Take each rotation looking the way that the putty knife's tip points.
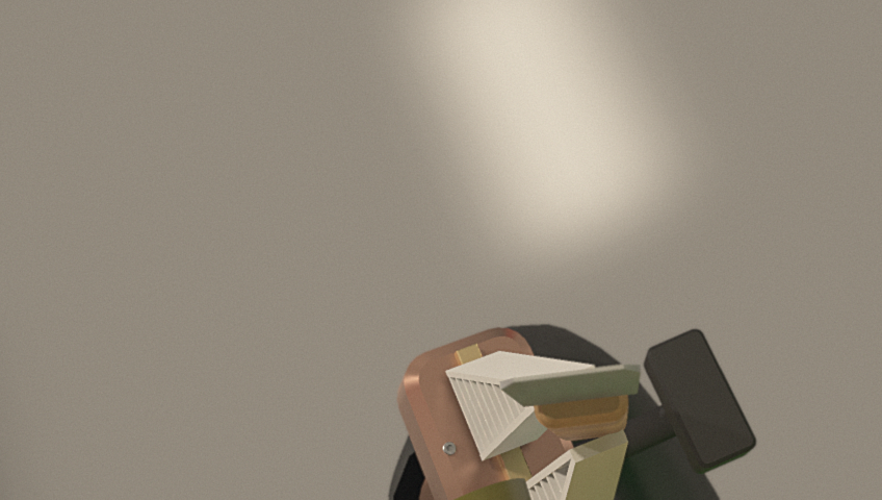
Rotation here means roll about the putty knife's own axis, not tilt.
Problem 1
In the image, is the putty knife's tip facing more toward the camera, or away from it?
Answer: toward

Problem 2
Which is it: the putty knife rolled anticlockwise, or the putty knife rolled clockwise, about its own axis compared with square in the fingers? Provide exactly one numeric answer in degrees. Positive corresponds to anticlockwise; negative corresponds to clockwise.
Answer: 16

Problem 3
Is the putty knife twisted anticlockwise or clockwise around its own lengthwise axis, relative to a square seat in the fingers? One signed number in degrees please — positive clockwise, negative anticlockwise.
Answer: -16
